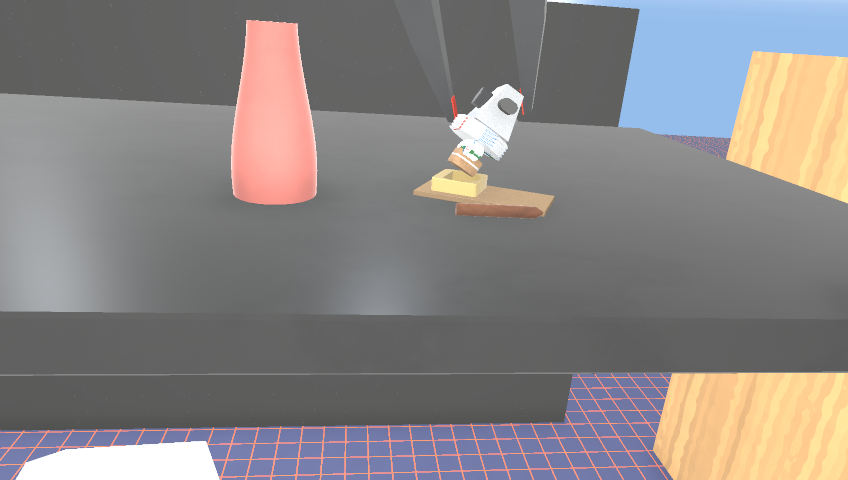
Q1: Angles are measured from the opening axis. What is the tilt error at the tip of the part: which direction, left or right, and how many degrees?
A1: Left, 30°
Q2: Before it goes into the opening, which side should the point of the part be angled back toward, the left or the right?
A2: It should be angled back toward the right.
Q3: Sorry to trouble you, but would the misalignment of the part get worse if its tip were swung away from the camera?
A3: No
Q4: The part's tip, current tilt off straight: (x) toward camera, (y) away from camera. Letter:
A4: x
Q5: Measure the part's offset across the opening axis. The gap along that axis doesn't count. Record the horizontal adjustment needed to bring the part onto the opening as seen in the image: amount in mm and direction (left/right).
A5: 2.5 mm right
